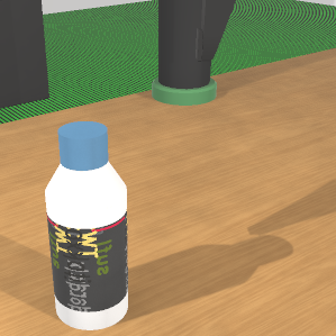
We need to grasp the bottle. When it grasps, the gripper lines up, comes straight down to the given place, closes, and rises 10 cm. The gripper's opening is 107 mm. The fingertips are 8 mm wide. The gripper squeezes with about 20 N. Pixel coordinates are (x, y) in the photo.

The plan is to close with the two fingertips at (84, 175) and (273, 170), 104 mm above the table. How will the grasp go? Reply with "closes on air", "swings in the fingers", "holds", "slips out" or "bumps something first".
bumps something first
